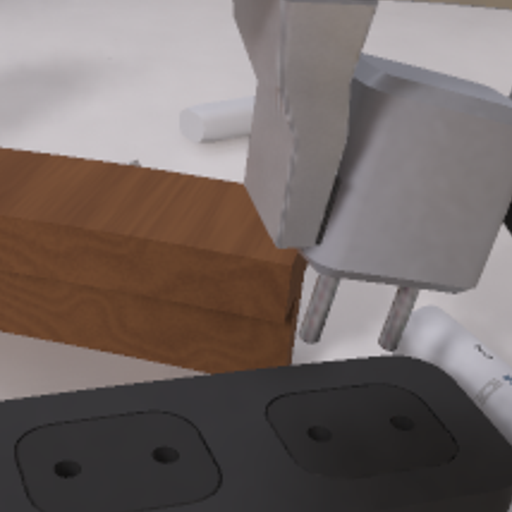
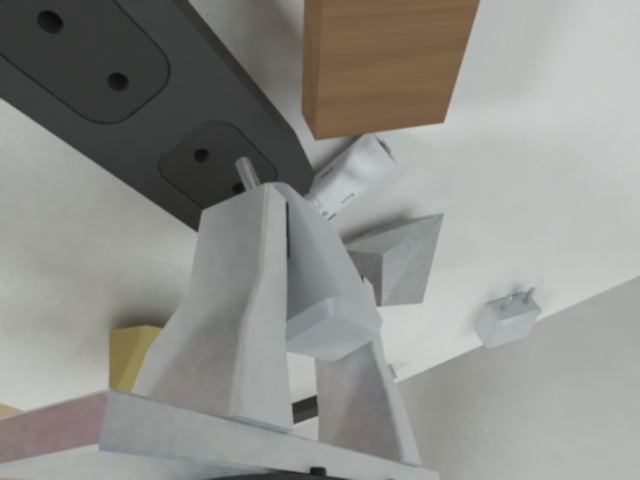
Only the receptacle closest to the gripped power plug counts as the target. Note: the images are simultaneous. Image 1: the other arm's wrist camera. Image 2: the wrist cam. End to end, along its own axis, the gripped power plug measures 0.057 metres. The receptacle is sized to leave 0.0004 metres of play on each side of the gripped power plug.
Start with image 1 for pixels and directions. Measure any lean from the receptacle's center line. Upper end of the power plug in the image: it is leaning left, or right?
right

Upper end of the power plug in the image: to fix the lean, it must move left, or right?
left

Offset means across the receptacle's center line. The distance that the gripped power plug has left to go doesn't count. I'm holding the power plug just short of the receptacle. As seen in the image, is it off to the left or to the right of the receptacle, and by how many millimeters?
To the left, 6.1 mm

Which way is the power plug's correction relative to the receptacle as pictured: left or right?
Right

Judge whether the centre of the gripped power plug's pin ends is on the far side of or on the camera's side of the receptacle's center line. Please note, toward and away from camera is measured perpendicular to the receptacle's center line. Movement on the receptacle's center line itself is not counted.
Far side

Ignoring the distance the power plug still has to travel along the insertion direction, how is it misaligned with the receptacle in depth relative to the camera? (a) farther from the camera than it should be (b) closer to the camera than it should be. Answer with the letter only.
a

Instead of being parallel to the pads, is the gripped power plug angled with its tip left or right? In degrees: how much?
Left, 11 degrees

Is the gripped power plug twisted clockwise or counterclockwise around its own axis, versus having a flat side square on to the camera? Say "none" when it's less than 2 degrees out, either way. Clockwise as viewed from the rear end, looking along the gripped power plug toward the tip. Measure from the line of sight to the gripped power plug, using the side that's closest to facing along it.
Counterclockwise
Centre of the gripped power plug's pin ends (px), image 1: (348, 343)
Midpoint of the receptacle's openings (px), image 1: (362, 428)
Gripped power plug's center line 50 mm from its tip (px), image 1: (430, 115)
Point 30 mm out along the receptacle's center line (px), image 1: (388, 298)
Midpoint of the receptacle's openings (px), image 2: (221, 172)
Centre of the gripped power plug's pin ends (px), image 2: (259, 176)
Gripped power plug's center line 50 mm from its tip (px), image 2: (322, 315)
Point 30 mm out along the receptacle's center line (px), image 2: (237, 236)
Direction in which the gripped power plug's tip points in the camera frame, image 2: [-0.39, -0.78, 0.49]
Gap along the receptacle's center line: 12.5 mm
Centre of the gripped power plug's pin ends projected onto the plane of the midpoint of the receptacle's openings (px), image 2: (251, 152)
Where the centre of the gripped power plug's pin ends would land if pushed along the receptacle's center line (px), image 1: (338, 394)

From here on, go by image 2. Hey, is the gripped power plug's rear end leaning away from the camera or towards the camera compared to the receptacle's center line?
Away

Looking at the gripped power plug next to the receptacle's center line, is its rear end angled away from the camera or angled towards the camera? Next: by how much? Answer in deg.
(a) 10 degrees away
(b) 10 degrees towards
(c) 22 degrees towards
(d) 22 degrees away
a
